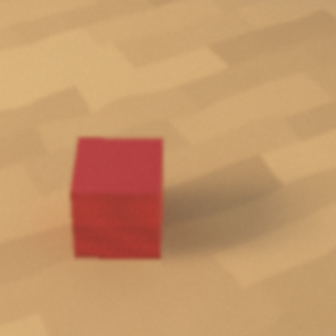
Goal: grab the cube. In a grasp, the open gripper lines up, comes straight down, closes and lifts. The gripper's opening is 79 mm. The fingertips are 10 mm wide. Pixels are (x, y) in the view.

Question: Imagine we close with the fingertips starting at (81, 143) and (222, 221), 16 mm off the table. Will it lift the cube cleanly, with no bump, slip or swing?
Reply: No.
